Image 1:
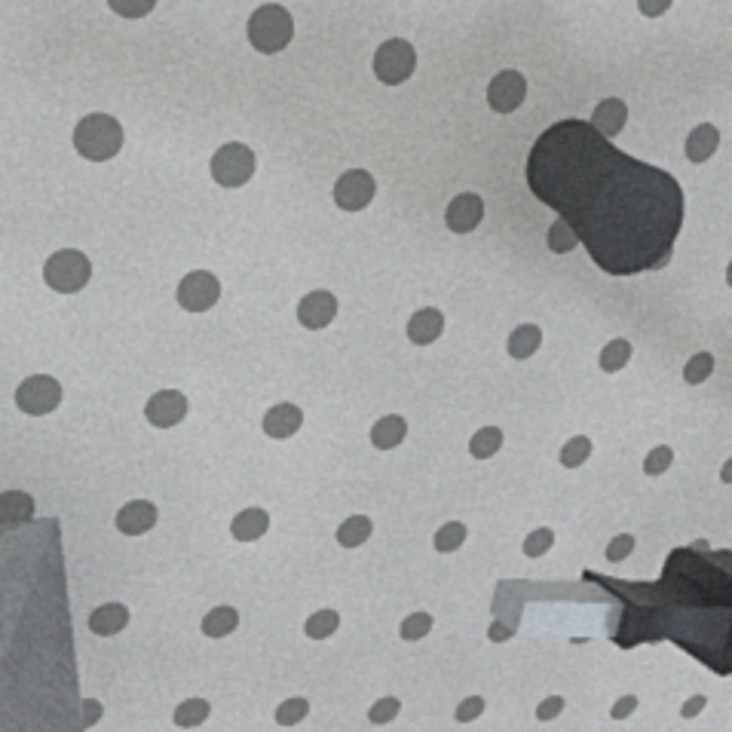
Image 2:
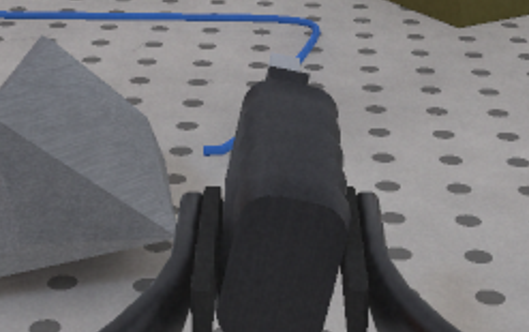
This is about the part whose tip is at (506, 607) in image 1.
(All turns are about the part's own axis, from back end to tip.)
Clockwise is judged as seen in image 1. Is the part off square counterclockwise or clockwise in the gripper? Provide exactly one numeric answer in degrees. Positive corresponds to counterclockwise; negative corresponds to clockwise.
12
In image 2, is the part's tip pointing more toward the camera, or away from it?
Away
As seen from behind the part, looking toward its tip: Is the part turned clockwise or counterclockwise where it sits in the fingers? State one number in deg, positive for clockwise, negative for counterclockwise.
12
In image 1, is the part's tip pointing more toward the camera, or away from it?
Toward
